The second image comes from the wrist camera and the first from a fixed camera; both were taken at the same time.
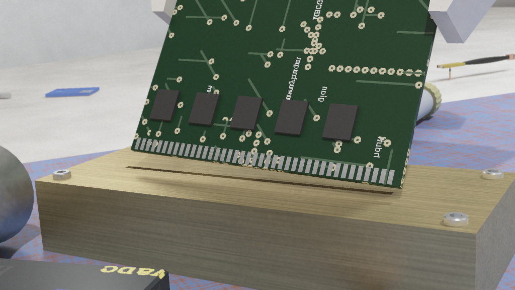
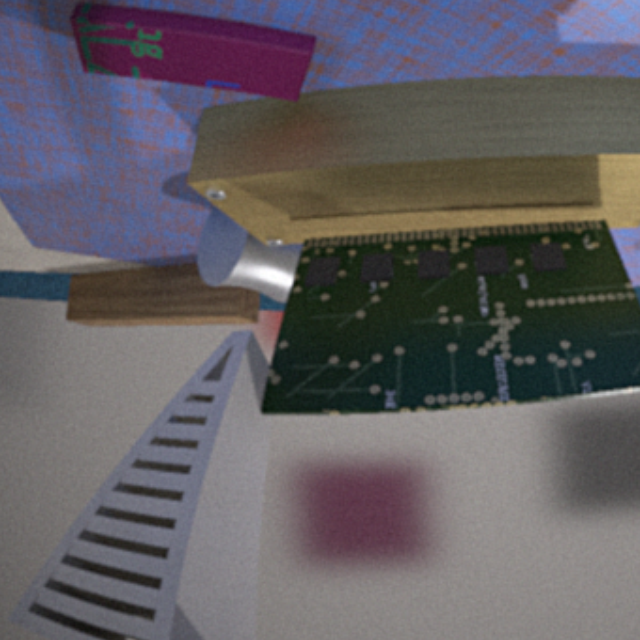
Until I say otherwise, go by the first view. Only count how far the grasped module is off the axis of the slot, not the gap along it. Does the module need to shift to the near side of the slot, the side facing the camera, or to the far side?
far
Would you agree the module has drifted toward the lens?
Yes
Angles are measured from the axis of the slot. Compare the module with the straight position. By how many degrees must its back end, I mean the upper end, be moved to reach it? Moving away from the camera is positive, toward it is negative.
-27°
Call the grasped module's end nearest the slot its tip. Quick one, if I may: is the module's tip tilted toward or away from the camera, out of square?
Toward
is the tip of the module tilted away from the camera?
no
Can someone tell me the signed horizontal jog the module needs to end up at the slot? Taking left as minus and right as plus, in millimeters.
-1.7 mm
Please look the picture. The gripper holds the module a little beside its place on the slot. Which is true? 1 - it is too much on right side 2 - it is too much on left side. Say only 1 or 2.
1
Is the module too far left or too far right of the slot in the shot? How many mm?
Right, 1.7 mm
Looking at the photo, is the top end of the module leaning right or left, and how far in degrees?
Right, 18°
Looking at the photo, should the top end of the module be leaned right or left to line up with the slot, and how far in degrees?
Left, 18°
